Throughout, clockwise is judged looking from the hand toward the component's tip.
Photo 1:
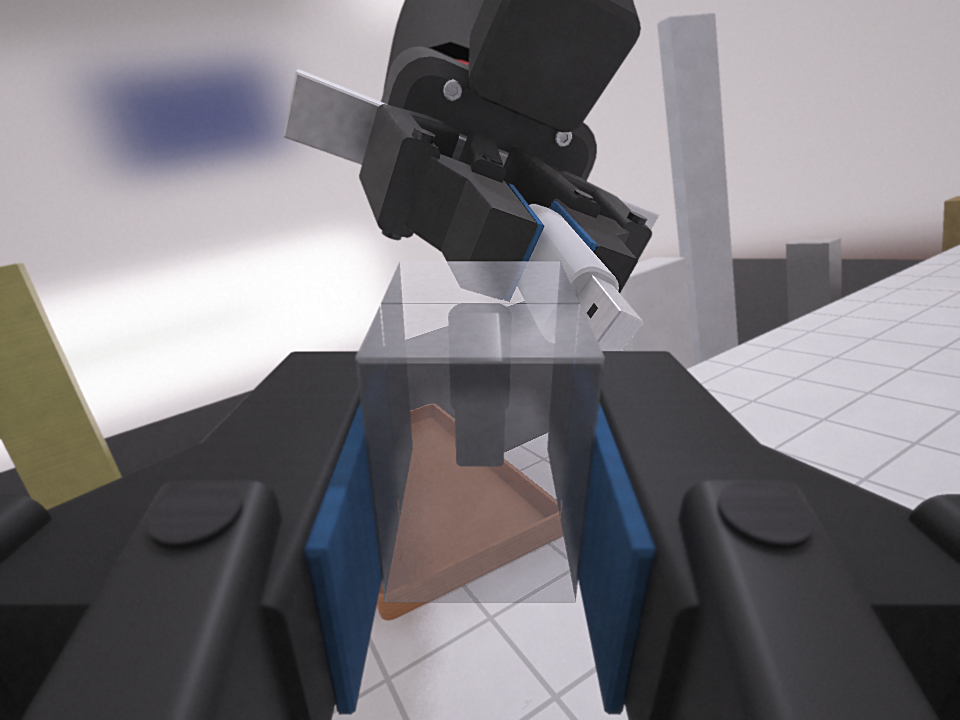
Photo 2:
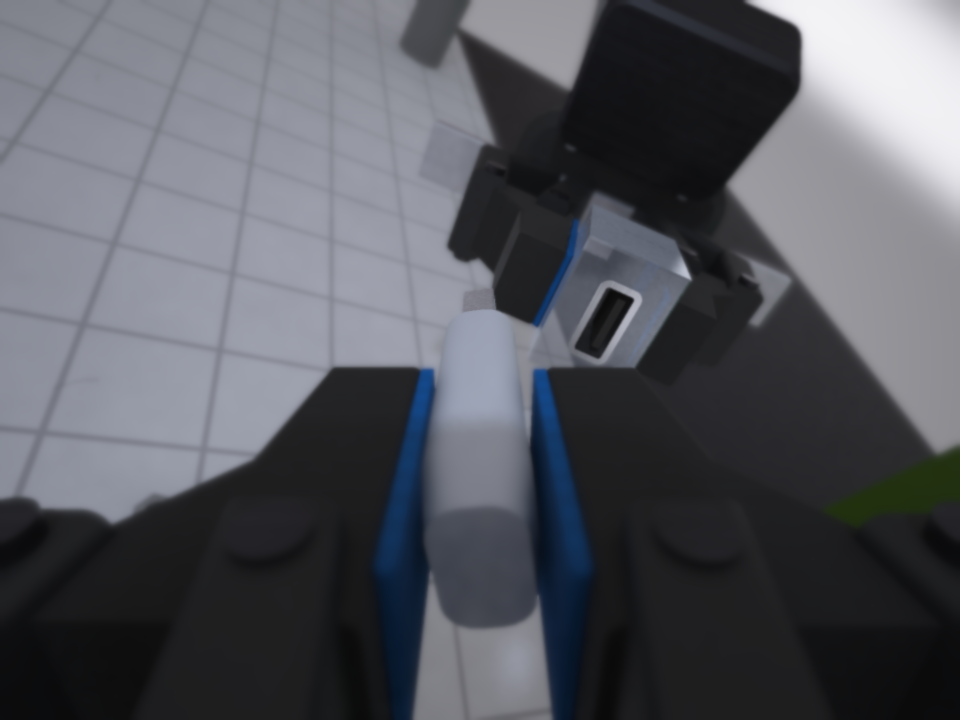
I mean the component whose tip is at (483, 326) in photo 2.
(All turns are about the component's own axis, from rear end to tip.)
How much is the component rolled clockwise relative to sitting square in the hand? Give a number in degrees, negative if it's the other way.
-8
